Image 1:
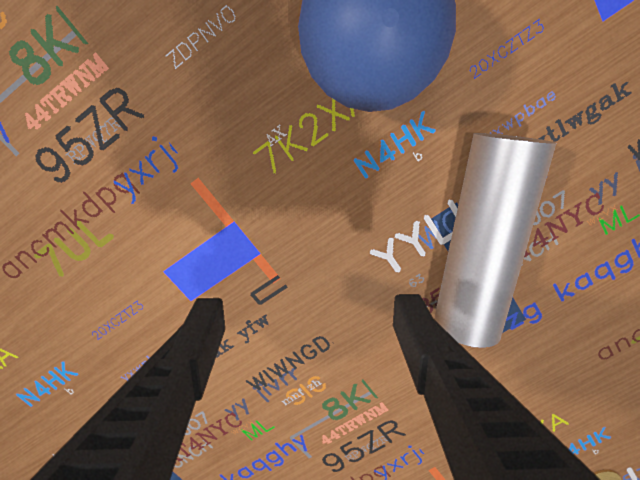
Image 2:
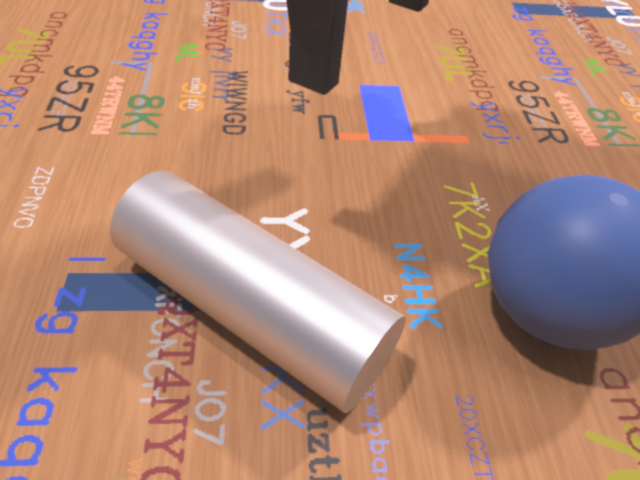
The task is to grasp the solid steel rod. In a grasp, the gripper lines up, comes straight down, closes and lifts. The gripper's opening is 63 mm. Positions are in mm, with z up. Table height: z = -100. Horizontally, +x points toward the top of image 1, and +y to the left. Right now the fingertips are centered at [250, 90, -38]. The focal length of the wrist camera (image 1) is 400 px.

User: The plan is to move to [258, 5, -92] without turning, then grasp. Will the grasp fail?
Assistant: No
